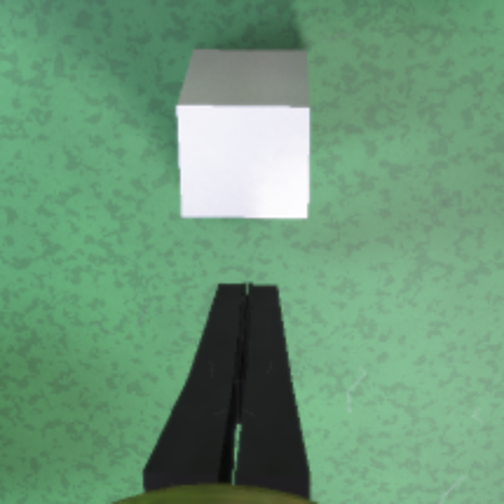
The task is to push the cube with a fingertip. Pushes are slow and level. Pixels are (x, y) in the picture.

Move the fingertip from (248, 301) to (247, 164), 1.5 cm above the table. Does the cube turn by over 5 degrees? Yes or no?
No
